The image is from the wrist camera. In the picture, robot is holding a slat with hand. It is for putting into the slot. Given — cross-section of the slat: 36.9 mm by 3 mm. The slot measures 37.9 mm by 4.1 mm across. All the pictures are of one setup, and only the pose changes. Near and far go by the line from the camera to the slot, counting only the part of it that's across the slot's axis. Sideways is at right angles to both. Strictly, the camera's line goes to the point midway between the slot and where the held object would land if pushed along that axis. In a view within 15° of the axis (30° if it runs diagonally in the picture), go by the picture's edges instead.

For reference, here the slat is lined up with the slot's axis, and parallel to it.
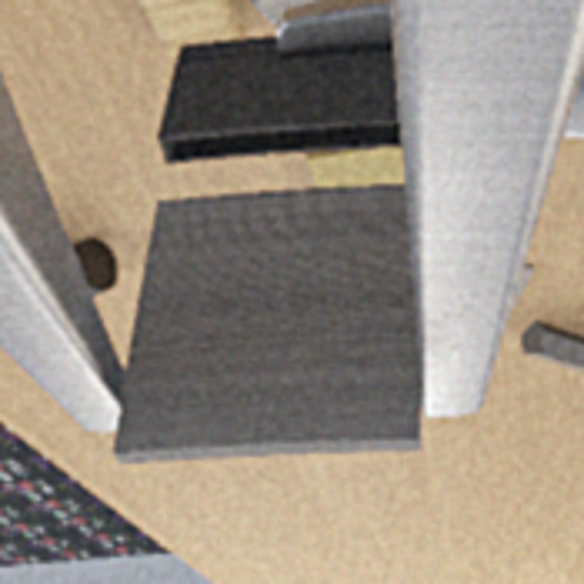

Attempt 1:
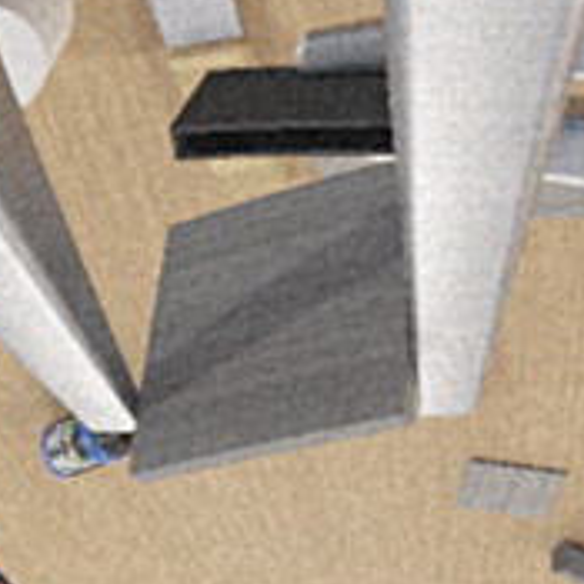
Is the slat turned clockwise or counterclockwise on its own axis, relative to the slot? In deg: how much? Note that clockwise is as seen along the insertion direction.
Counterclockwise, 17.2 degrees

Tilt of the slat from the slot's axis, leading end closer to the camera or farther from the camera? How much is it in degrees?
Closer, 13.2 degrees

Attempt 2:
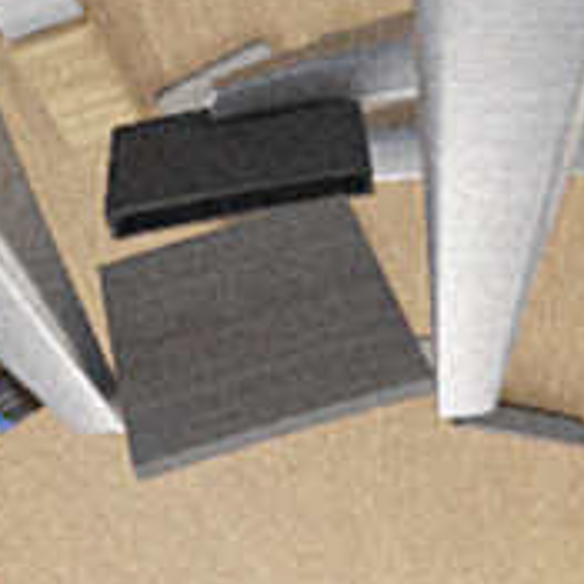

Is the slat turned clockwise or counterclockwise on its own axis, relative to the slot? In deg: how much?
0.0 degrees

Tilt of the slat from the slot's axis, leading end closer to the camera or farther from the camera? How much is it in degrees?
Farther, 7.5 degrees

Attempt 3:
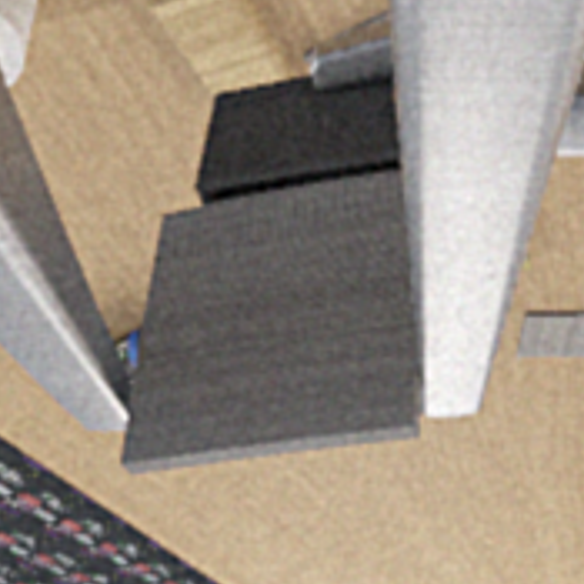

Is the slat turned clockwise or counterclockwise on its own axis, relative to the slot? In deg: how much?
Counterclockwise, 1.6 degrees

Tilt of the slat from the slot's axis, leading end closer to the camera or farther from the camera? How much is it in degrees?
Closer, 3.7 degrees

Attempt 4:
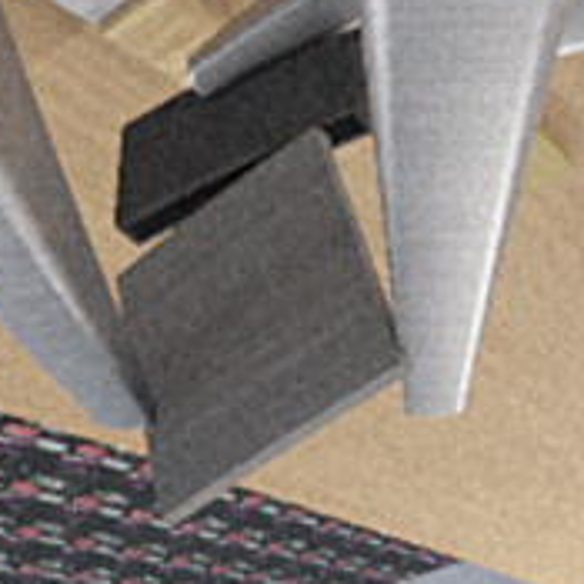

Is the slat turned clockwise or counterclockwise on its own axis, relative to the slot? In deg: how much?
Counterclockwise, 5.9 degrees

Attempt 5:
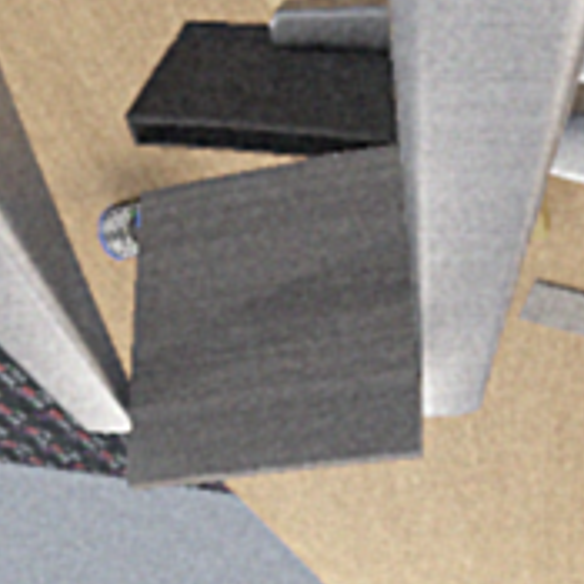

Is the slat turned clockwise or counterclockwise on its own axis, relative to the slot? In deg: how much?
Counterclockwise, 7.2 degrees

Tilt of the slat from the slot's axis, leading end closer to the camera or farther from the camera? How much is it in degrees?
Closer, 6.2 degrees

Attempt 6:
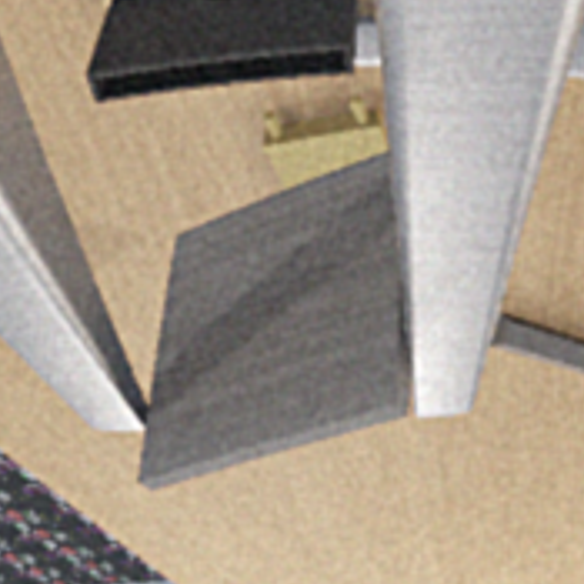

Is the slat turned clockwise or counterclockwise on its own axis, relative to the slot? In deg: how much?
Counterclockwise, 23.9 degrees

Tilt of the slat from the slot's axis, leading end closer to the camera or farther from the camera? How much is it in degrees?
Closer, 1.7 degrees

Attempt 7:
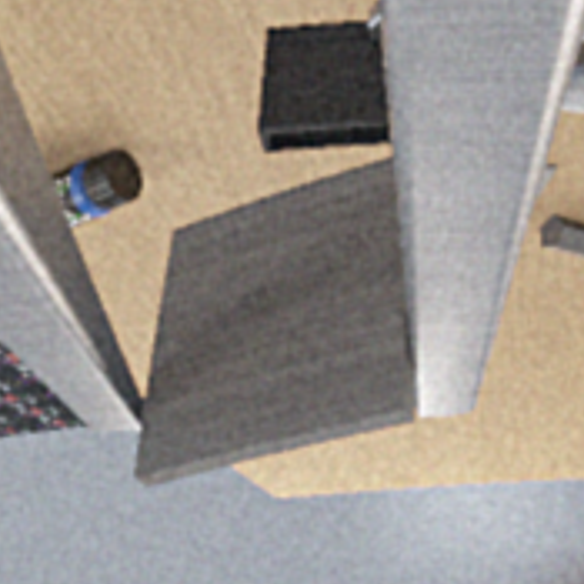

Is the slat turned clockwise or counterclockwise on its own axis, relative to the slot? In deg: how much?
Counterclockwise, 19.9 degrees

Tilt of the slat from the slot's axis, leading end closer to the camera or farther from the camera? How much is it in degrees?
Farther, 8.0 degrees
